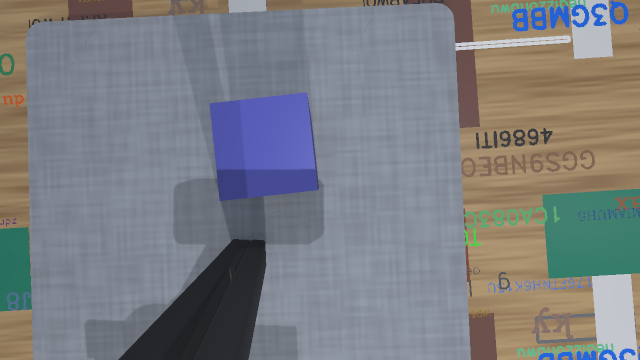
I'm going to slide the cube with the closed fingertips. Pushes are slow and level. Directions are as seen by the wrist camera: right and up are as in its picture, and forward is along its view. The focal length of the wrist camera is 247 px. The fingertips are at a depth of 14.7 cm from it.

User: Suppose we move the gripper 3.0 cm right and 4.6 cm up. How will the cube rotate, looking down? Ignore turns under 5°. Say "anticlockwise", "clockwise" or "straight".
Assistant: anticlockwise

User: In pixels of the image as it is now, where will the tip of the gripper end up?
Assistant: (299, 175)

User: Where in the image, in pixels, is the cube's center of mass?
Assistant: (273, 152)
